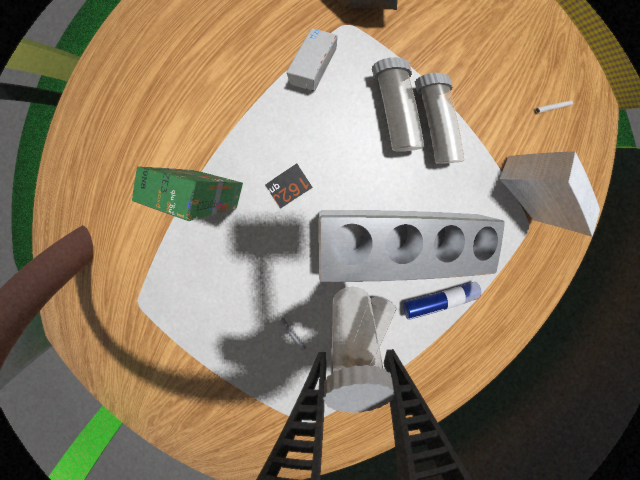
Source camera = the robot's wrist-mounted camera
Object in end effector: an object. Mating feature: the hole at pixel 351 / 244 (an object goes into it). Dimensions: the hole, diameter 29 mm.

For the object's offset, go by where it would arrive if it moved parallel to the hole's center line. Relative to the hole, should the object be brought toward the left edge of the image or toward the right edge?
It should be brought toward the right edge.

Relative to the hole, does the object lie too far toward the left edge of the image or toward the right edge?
It lies too far toward the left edge.

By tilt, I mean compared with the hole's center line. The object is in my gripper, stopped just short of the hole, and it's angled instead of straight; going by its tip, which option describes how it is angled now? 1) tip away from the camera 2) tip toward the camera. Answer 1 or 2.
2

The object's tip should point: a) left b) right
a

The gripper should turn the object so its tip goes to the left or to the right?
So the tip goes to the left.

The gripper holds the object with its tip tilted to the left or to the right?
The tip is tilted to the right.

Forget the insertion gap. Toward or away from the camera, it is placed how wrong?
Too far away from the camera

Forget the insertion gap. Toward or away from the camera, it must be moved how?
Toward the camera

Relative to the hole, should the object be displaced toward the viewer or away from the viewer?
Toward the viewer
